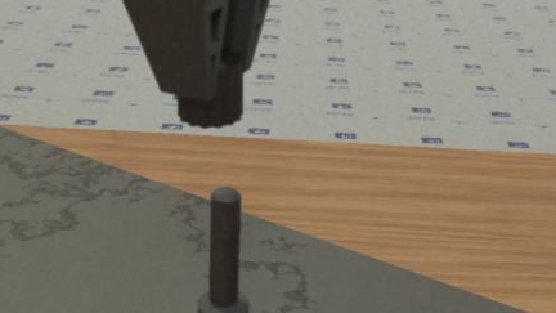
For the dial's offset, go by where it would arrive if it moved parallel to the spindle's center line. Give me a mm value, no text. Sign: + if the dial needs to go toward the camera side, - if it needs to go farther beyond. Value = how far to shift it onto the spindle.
2.0

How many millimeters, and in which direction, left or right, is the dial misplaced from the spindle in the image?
4.2 mm, left

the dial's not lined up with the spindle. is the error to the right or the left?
to the left

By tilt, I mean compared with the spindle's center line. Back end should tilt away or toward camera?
away

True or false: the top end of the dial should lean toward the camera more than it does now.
False

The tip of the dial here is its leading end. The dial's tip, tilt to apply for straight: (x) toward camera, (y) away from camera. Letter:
x
